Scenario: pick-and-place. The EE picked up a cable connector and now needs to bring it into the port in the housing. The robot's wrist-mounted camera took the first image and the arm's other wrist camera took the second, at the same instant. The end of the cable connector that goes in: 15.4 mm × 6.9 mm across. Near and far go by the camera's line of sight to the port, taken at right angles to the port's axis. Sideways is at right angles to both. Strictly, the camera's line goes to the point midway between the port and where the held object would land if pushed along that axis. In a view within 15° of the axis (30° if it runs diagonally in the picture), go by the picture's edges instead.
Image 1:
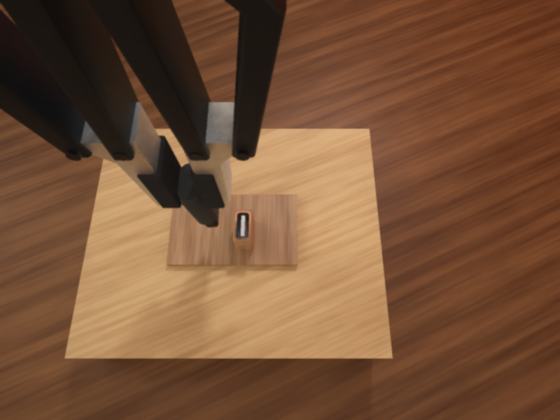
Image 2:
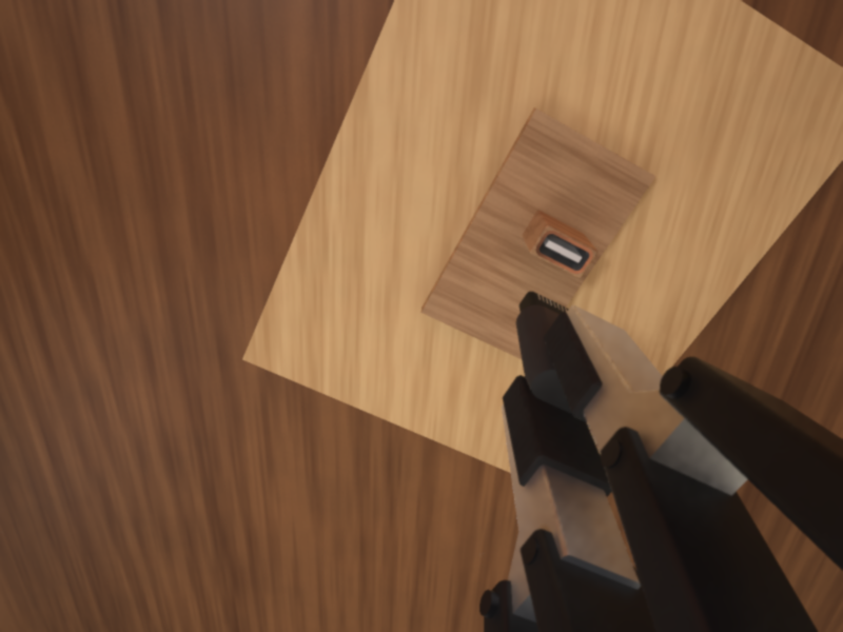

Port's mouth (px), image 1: (242, 225)
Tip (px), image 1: (213, 213)
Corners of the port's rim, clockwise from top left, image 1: (237, 212), (249, 212), (248, 238), (235, 238)
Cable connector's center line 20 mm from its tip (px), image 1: (202, 199)
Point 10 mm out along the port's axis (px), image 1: (241, 219)
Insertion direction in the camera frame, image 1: [0.00, 0.36, 0.93]
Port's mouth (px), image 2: (564, 252)
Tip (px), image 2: (545, 308)
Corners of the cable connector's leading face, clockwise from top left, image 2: (529, 288), (573, 310), (560, 328), (516, 306)
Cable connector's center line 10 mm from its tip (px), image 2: (549, 326)
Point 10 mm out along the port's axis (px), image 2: (571, 263)
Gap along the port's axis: 16 mm
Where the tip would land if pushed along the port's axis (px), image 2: (536, 288)
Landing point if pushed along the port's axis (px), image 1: (217, 223)

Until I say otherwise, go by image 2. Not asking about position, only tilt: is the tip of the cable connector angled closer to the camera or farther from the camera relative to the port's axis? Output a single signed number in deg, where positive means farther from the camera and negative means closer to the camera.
-3

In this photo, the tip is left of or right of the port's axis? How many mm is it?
13 mm left

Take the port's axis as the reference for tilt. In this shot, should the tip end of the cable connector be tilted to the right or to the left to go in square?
It should be tilted to the left.

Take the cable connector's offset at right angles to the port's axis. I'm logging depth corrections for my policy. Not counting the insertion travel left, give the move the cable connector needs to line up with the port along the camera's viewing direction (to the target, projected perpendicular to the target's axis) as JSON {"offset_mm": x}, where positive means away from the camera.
{"offset_mm": -7}

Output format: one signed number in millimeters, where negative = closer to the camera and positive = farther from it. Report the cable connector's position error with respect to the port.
7

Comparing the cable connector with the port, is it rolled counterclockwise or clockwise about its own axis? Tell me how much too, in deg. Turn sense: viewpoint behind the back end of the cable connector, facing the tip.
0 deg

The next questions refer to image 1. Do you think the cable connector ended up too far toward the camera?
No

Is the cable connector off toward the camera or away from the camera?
away from the camera

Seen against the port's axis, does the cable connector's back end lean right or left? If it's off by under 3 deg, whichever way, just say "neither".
Left

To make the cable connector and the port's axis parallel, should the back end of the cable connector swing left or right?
Right
